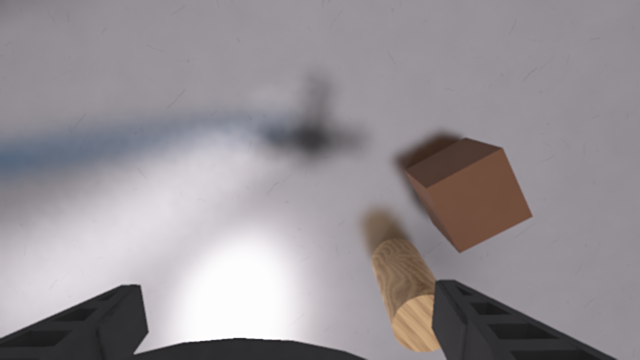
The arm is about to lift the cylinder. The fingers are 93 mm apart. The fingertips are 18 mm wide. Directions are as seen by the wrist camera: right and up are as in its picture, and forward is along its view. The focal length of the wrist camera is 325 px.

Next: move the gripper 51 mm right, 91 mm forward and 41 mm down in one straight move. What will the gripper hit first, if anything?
Nothing

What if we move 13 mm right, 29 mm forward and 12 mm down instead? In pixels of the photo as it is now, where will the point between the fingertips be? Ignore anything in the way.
(327, 308)
